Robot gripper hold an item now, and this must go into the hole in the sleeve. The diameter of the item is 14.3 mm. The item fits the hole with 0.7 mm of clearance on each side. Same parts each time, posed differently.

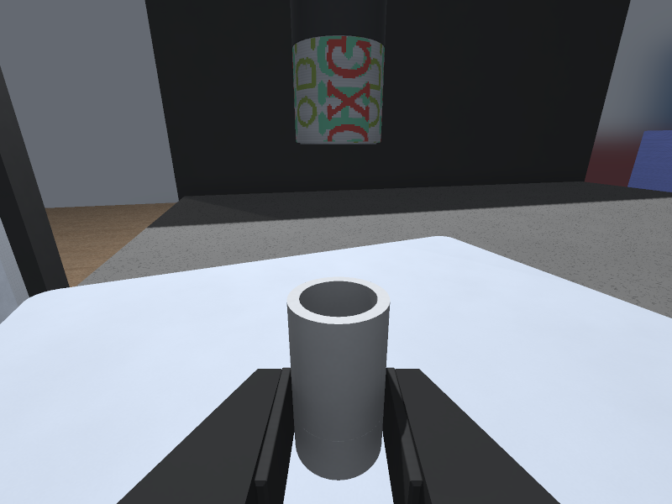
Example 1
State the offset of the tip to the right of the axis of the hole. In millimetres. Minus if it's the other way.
0
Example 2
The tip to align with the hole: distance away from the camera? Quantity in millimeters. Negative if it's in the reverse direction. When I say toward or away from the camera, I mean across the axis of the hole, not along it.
0
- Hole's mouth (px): (338, 296)
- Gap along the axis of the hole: 29 mm

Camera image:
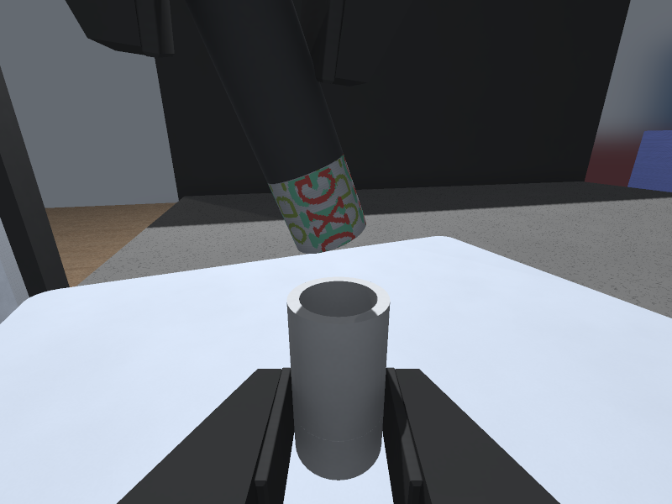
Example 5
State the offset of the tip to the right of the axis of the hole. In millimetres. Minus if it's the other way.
-1
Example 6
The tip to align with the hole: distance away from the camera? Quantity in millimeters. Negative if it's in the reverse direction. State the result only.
-3
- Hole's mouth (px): (338, 296)
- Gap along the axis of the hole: 12 mm

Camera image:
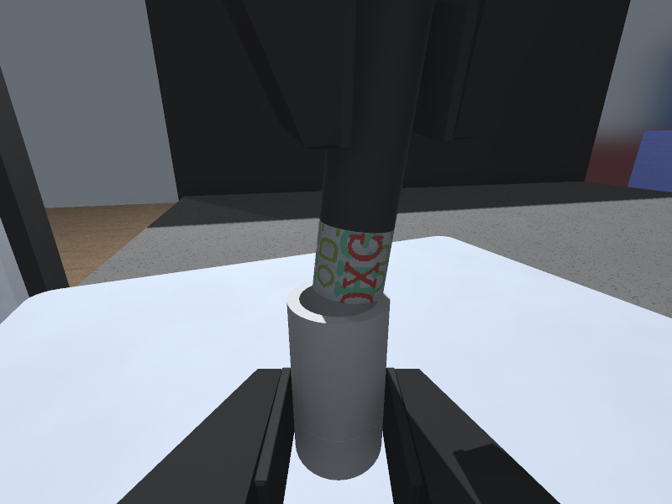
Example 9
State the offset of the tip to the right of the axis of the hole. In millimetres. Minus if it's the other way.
2
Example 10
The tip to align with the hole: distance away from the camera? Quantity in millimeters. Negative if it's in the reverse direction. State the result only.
-1
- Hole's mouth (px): (338, 296)
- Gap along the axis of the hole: 1 mm

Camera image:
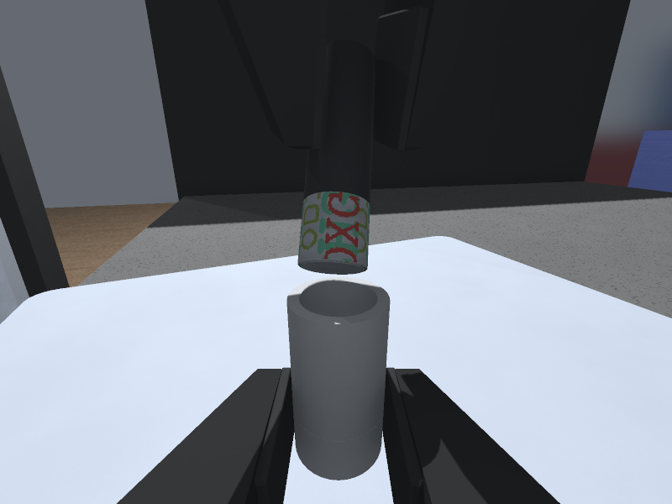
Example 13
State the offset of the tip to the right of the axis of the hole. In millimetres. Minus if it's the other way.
-1
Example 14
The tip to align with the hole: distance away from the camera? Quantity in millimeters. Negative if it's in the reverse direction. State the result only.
-3
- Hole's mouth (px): (338, 296)
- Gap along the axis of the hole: 5 mm

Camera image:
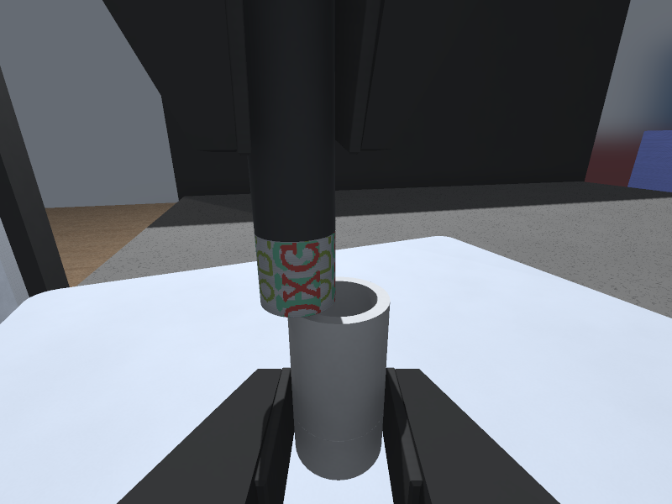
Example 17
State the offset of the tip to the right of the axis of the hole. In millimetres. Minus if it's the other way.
-8
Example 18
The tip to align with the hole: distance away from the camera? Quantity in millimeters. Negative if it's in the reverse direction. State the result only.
2
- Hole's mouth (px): (338, 296)
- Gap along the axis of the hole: 0 mm

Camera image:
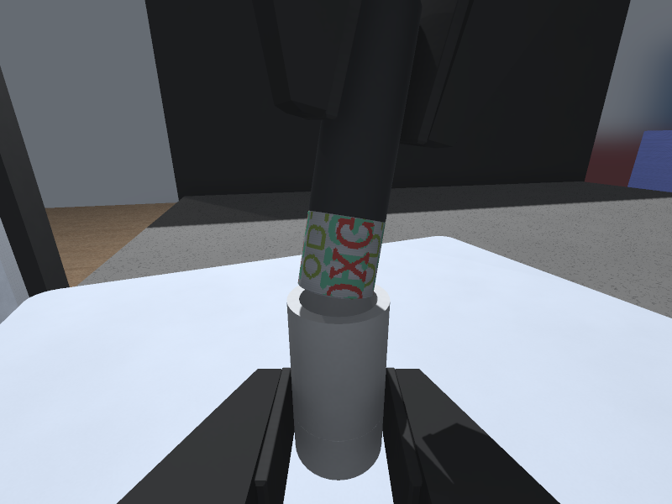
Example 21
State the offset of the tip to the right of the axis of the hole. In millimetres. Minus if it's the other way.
-1
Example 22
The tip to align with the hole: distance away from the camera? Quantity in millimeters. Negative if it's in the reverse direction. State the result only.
3
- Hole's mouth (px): (338, 296)
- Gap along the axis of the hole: 3 mm

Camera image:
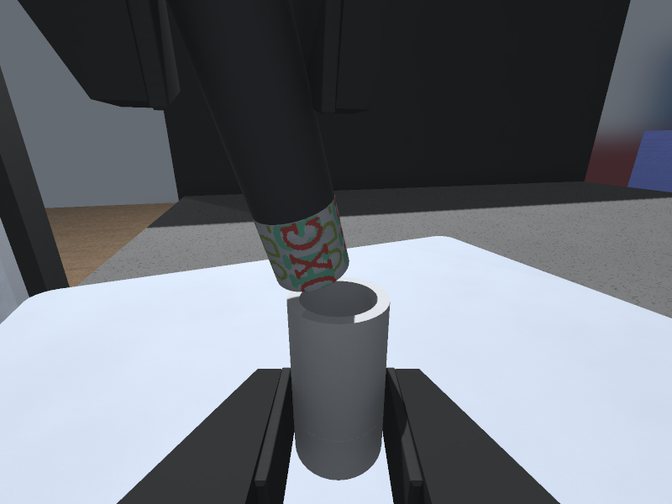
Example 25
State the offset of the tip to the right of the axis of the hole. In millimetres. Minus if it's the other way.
-5
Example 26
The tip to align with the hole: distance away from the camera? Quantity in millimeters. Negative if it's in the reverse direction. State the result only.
0
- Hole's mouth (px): (338, 296)
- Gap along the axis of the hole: 6 mm

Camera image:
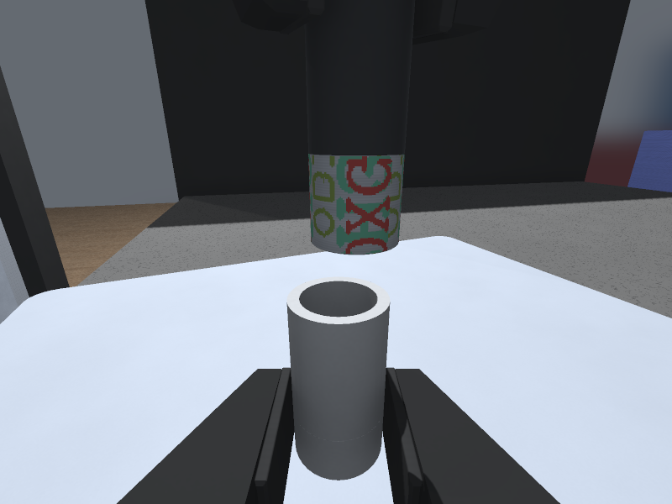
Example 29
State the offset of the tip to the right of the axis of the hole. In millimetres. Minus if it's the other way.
3
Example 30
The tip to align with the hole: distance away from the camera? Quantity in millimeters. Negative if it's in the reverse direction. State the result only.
7
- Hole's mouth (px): (338, 296)
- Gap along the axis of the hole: 14 mm
